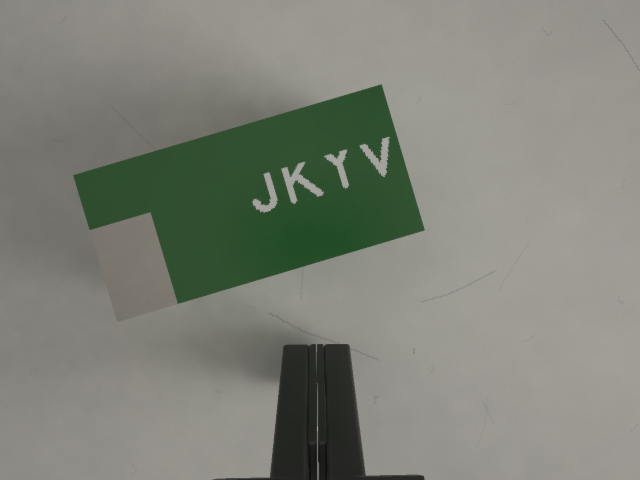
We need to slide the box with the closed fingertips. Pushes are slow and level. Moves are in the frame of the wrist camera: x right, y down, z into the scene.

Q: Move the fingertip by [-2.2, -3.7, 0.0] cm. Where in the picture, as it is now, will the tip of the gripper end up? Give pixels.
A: [245, 243]

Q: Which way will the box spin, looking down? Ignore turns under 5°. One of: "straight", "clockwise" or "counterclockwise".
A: clockwise
